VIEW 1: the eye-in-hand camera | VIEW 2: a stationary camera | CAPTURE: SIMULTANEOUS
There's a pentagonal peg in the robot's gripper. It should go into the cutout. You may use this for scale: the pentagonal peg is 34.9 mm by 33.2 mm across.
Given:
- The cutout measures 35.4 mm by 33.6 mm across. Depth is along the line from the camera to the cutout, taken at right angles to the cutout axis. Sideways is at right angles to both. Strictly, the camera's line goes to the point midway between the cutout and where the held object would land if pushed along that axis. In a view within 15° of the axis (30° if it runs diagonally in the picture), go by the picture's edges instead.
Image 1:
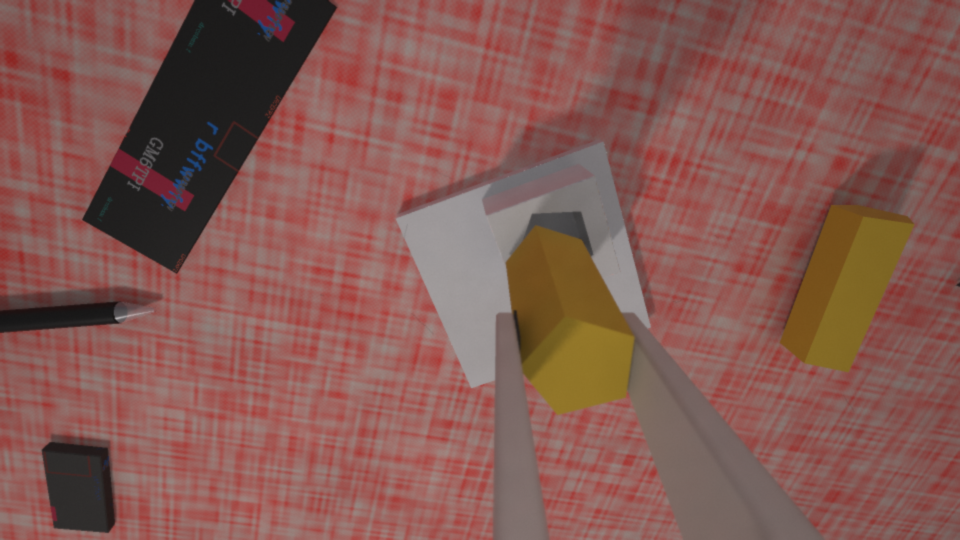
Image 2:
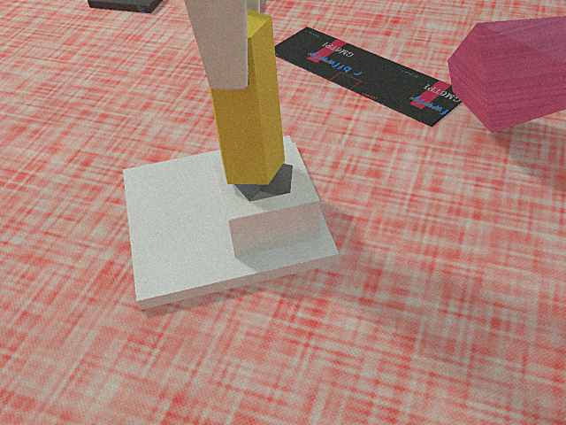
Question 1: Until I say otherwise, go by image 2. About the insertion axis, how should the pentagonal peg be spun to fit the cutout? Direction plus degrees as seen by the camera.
CCW 20°
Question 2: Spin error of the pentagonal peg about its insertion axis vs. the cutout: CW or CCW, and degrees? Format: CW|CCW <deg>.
CW 20
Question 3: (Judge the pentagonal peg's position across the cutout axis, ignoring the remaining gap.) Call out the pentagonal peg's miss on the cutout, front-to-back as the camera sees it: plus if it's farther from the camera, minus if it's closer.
+6 mm
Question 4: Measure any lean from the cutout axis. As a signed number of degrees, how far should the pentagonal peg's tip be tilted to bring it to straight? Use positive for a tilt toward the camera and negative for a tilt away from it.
-4°
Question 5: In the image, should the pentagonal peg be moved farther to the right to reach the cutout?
Yes
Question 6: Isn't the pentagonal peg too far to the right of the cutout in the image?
No
